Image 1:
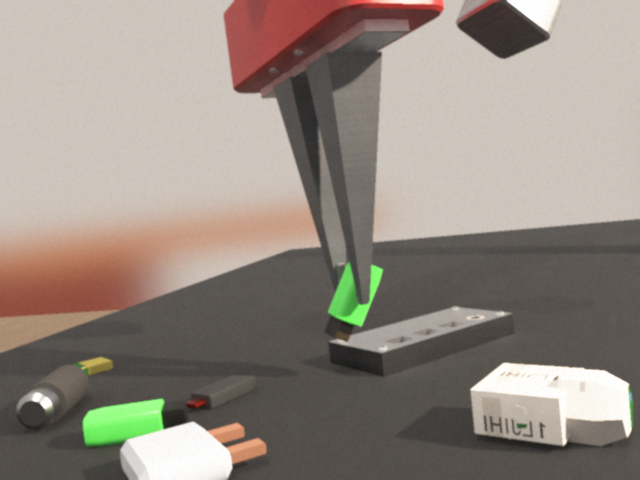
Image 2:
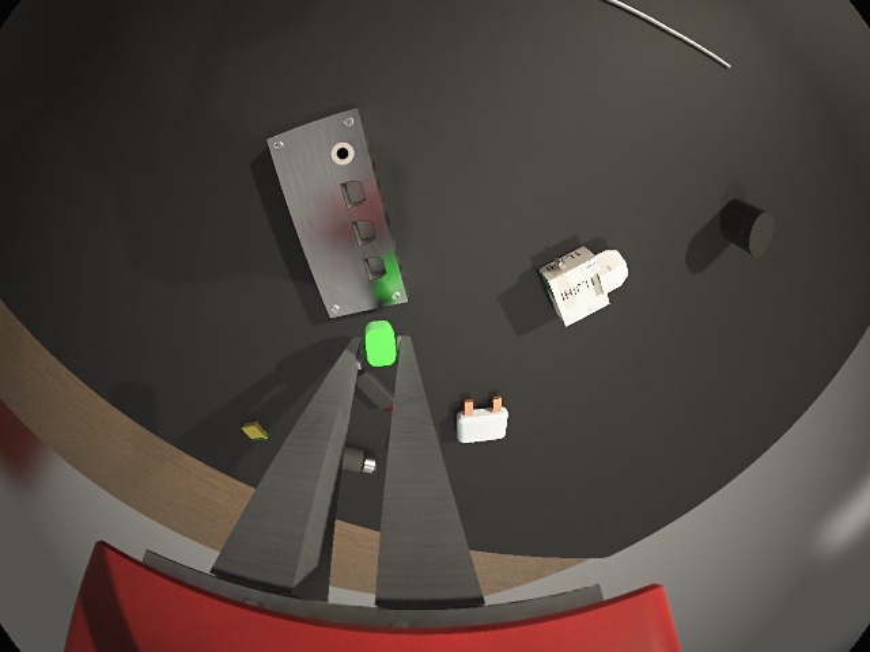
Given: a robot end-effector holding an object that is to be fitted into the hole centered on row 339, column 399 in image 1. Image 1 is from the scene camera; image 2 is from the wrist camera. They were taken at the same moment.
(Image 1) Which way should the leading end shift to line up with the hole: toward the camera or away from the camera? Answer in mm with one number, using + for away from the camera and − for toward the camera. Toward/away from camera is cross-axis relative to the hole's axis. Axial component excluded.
17
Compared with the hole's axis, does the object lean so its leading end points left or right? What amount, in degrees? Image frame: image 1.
Left, 28 degrees
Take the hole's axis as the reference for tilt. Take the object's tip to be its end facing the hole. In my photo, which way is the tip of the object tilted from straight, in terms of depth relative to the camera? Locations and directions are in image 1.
Toward the camera
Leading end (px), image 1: x=337, y=337
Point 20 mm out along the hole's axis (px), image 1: x=396, y=304
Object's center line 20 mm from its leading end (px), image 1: x=351, y=302
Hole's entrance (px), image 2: x=375, y=267
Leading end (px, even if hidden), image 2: x=378, y=335
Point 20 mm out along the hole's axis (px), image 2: x=371, y=284
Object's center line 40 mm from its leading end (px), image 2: x=380, y=346
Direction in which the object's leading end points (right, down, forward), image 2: [-0.19, -0.10, 0.98]
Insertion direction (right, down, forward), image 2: [-0.06, -0.55, 0.83]
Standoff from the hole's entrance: 8 mm
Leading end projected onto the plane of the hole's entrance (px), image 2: x=380, y=326
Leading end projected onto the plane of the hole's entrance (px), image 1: x=339, y=353
